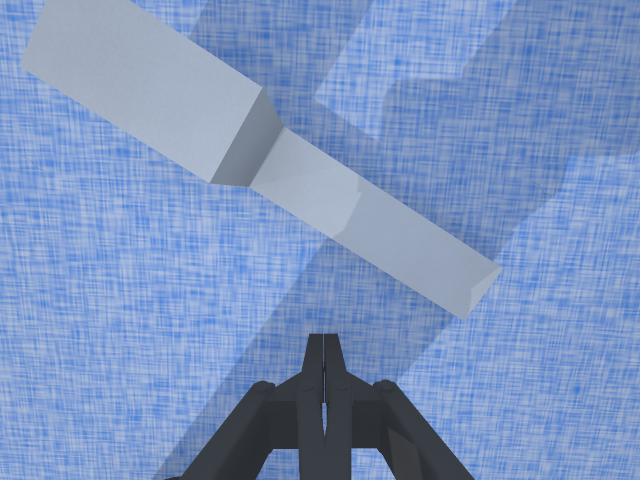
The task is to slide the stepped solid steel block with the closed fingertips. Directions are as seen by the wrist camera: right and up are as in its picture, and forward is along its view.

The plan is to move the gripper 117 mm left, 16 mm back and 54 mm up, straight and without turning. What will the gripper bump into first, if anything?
Nothing

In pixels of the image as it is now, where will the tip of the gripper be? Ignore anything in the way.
(36, 234)

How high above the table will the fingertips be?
17 mm

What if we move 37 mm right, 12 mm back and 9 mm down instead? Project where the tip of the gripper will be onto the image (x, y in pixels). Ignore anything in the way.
(413, 385)

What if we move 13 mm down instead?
(323, 381)
